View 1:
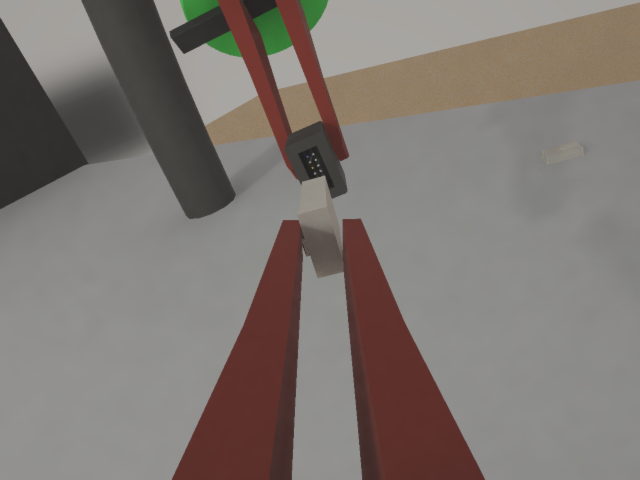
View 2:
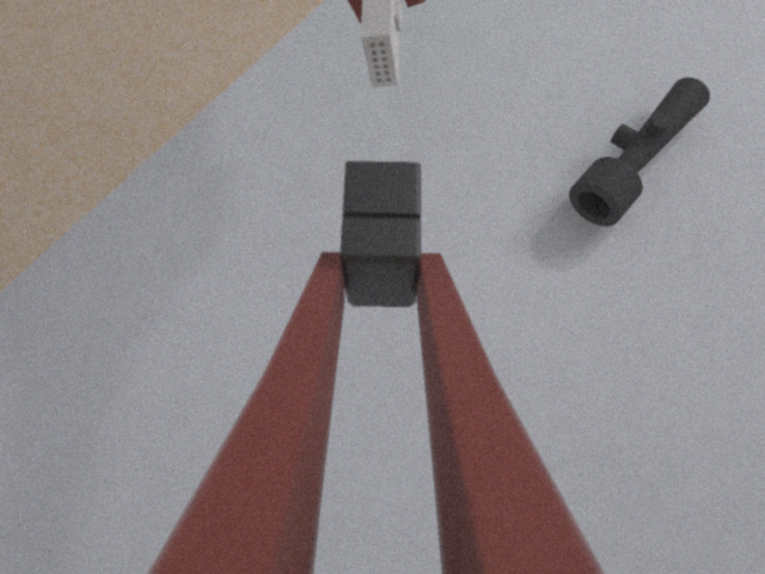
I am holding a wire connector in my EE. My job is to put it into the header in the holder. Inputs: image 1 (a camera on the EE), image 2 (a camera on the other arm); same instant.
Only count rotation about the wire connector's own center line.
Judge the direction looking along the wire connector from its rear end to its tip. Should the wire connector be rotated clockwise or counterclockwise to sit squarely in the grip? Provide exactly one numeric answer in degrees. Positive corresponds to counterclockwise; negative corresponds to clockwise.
-15
